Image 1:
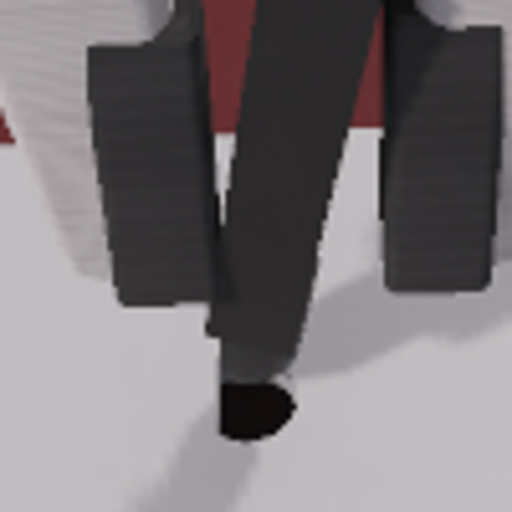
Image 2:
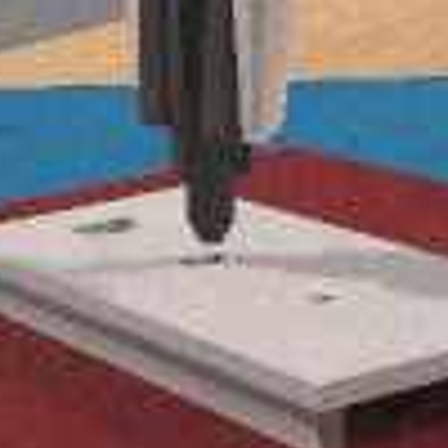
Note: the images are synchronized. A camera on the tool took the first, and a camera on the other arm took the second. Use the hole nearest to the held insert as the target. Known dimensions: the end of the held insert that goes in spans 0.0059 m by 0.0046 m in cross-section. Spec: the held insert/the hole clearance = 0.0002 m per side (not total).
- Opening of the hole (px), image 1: (247, 397)
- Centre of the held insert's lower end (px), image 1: (247, 364)
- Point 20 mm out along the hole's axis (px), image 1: (232, 213)
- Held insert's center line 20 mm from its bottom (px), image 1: (285, 176)
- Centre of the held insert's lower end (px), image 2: (211, 240)
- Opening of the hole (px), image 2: (203, 259)
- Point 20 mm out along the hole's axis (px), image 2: (190, 94)
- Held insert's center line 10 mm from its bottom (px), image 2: (210, 161)
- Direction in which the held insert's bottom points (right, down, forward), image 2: [0.01, 0.93, 0.38]
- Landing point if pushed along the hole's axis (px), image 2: (212, 257)
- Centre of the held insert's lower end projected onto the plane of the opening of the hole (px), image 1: (248, 381)

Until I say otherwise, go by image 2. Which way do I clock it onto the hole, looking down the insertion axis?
Counterclockwise

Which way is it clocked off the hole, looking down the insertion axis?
Clockwise

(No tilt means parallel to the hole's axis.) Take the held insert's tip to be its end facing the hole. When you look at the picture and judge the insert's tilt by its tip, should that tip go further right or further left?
The tip should go further right.

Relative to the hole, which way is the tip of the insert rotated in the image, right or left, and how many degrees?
Left, 4 degrees

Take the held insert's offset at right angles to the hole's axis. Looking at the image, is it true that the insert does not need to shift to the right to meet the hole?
Yes

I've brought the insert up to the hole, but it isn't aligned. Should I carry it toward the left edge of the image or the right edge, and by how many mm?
The left edge, 1.1 mm

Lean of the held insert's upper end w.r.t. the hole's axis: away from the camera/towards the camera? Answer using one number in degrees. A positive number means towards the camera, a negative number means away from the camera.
8

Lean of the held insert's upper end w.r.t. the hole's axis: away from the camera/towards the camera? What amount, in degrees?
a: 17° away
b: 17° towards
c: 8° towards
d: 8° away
c

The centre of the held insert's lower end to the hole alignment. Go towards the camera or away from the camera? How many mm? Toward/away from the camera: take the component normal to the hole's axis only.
0.5 mm towards

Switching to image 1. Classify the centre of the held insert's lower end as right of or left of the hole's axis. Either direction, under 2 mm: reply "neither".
neither
